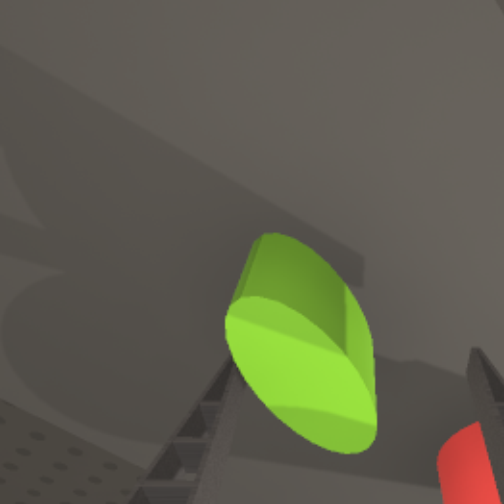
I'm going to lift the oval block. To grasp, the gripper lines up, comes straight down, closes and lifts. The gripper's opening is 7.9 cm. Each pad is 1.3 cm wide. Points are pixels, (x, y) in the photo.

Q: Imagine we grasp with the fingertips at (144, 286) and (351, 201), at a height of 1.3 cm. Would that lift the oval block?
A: No.
